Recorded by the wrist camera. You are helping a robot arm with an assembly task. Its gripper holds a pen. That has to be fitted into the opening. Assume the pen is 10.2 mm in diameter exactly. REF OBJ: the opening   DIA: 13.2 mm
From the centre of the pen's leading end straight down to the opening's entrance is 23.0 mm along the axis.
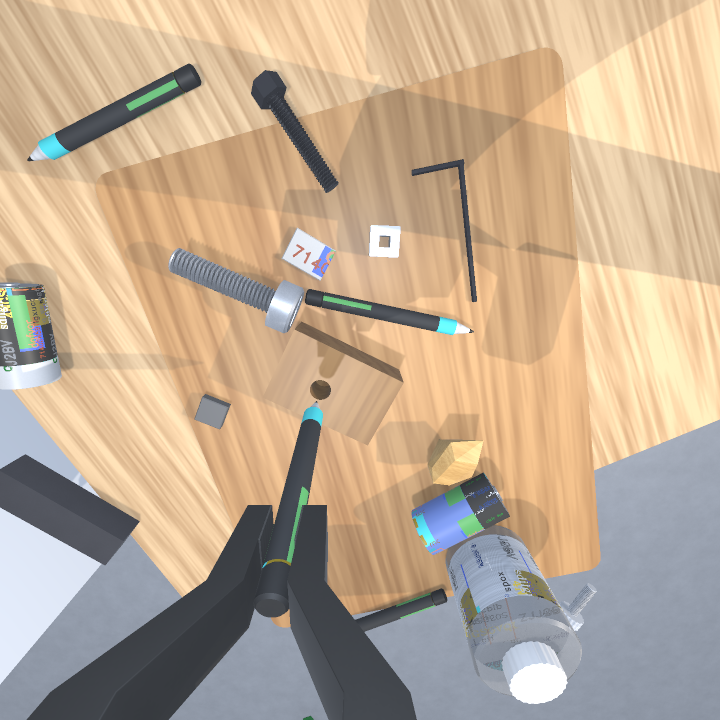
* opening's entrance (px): [320, 390]
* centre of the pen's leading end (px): [316, 401]
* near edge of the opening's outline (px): [323, 380]
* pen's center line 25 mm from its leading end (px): [310, 427]
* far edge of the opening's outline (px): [317, 399]
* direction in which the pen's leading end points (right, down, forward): [0.00, -0.41, 0.91]
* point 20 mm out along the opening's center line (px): [316, 402]
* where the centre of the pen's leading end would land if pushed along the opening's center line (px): [320, 387]

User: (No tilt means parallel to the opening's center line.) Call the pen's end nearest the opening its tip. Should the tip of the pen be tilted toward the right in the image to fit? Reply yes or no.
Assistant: yes

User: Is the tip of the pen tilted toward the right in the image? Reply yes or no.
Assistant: no

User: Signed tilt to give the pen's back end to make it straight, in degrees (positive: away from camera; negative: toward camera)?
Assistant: -7.6°
